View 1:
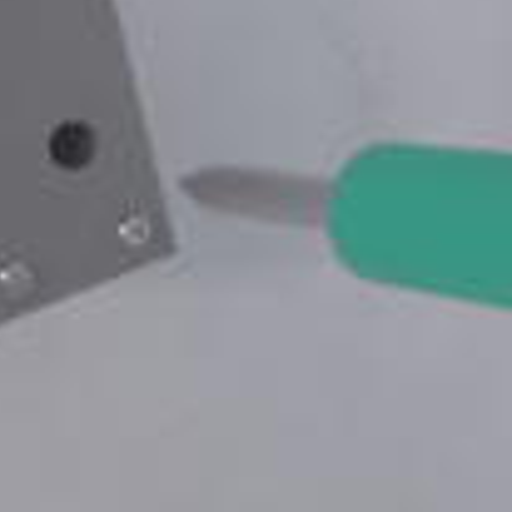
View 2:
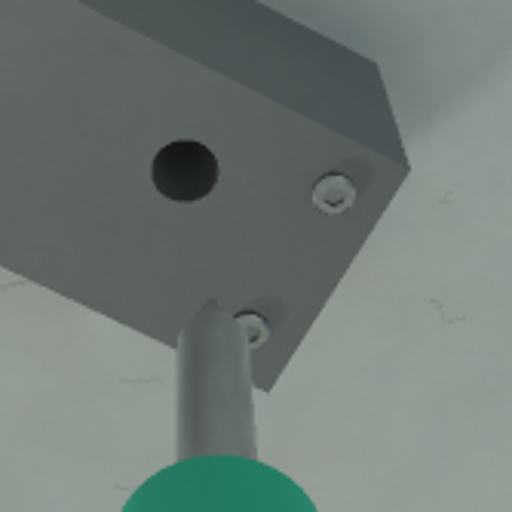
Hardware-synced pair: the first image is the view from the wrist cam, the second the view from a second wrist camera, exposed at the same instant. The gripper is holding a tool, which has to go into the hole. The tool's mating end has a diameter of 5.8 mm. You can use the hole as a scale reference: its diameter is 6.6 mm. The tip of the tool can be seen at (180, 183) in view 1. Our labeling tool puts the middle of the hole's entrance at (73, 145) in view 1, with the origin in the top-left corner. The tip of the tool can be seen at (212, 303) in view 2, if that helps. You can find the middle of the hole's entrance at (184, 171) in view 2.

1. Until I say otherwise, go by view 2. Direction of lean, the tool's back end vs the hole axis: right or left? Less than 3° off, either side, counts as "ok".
ok

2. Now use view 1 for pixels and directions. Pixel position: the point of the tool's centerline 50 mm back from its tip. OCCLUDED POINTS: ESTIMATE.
(446, 221)

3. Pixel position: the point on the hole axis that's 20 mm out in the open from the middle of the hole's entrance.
(142, 165)

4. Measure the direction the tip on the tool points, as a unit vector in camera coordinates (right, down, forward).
[-0.66, -0.04, 0.75]

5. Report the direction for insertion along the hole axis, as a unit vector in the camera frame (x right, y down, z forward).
[-0.63, -0.11, 0.77]

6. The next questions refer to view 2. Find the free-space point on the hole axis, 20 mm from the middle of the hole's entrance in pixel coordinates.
(190, 263)

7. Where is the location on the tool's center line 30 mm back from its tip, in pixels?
(217, 474)

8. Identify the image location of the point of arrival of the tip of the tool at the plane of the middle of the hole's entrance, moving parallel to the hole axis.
(202, 170)

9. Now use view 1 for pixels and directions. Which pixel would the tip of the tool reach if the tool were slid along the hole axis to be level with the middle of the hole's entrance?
(81, 153)

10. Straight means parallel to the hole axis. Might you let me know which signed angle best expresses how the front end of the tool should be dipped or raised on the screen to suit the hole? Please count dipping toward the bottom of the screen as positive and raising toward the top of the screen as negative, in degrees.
-4°

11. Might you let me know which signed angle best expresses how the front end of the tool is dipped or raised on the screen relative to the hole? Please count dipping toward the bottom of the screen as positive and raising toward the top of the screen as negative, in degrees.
+4°
